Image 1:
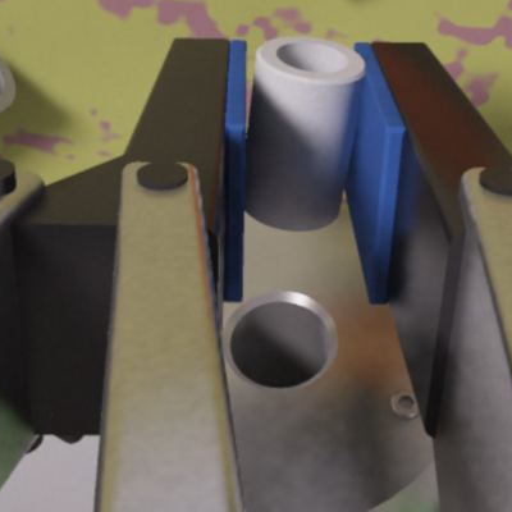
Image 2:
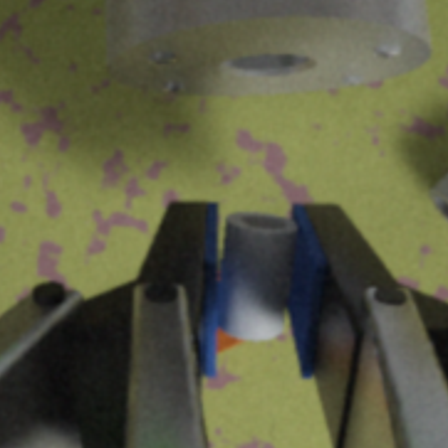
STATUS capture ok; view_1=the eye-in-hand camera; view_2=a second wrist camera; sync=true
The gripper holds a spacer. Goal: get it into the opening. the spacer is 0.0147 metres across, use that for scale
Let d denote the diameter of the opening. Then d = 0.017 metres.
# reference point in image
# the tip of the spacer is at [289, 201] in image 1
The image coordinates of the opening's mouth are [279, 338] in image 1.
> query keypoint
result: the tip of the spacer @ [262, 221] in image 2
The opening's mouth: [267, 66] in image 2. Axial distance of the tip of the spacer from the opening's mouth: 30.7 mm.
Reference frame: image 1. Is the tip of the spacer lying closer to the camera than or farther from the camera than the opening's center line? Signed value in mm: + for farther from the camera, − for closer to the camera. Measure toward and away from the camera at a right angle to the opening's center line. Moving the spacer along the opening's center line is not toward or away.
2
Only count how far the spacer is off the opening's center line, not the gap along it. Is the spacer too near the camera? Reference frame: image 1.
No
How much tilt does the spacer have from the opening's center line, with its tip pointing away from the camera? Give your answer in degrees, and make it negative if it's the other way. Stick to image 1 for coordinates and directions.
-13
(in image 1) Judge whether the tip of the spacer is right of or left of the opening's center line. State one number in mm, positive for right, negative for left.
3
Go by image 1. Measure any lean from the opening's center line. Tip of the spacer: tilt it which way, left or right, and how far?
9° to the right
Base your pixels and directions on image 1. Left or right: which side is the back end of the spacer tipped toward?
Right
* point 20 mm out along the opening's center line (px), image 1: [275, 262]
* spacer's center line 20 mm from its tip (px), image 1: [309, 76]
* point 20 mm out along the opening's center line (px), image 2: [273, 166]
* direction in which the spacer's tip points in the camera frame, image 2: [0.11, -0.94, -0.33]
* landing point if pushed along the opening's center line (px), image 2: [253, 69]
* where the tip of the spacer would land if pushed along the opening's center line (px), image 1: [294, 325]
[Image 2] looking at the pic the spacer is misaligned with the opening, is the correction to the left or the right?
to the right
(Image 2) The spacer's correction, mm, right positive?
3 mm
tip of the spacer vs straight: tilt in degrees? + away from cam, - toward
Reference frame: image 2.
-13°
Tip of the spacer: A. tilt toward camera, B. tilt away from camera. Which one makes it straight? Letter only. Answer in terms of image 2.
B
